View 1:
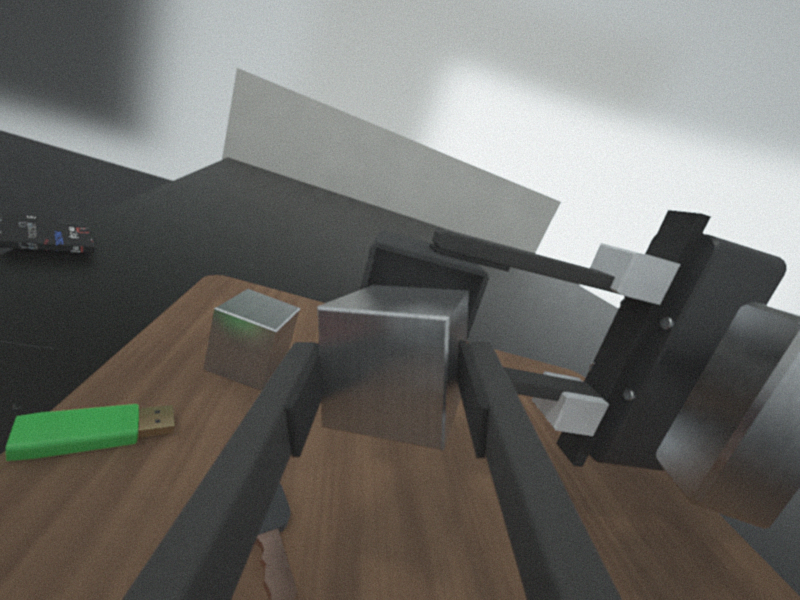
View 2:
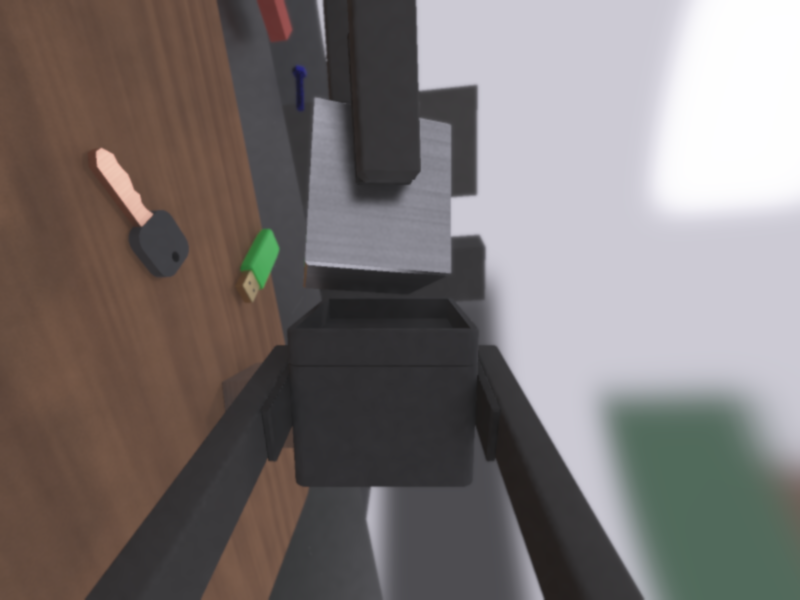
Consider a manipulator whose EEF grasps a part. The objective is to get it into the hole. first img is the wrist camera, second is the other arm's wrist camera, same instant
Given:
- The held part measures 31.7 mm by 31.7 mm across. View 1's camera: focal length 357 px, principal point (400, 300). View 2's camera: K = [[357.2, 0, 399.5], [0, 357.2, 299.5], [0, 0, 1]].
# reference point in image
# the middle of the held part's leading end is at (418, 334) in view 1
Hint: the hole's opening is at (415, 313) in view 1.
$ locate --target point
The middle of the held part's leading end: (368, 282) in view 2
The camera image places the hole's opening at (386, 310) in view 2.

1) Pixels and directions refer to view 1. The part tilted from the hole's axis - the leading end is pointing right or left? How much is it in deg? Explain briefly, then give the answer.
Leading end at (418, 334)
30 mm back along its center line: (388, 367)
If it were straight, that would be at (423, 380)
The difference has a component of 33.0 px left
At about 3.97 px/mm, that's 33.0 / 3.97 = 8.3 mm
Its back end leans asin(8.3 / 30) = 16° that way, so its leading end points right
=> 16° right

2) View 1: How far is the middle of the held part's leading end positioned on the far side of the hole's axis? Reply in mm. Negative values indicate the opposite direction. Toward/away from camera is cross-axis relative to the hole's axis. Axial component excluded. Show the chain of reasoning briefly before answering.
View 1: leading end at (418, 334), hole at (415, 313)
View 2: leading end at (368, 282), hole at (386, 310)
Let g be the gap along the axis, d the offset away from view 1's camera, and s the offset to the right in view 1
s ≈ 0.2 mm
In view 1 it looks 7.2 mm out along the axis: 0.33 g + 0.94 d = 7.2
In view 2 it looks 7.1 mm out along the axis: 0.98 g - 0.07 d - 0.19 s = 7.1
Solving: g = 7.6 mm, d = 5.0 mm
=> 5.0

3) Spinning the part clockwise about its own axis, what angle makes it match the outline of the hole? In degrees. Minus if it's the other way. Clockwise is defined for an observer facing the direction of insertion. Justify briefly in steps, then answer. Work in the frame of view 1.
Across its leading end, its midline runs from (375, 330) to (464, 339)
Matched to the hole, that would run from (376, 319) to (462, 351)
So it's rolled about 16° counterclockwise
=> 16

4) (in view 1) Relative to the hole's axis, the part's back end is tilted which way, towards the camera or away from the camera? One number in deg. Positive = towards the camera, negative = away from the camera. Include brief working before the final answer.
Leading end at (418, 334)
30 mm back along its center line: (388, 367)
If it were straight, that would be at (423, 380)
The difference has a component of 14.2 px towards the camera
At about 3.57 px/mm, that's 14.2 / 3.57 = 4.0 mm
Its back end leans asin(4.0 / 30) = 8° that way, so its leading end points away from the camera
=> 8
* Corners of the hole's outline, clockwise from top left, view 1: (376, 247), (484, 276), (450, 372), (350, 347)
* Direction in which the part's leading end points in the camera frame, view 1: [0.30, -0.18, 0.94]
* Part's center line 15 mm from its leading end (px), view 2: (369, 226)
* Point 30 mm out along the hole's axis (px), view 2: (385, 192)
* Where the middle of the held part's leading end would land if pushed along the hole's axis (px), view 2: (368, 312)
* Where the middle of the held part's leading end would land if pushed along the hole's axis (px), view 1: (417, 326)

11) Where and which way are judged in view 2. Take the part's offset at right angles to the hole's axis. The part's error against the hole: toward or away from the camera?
Toward

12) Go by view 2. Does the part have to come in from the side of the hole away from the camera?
No
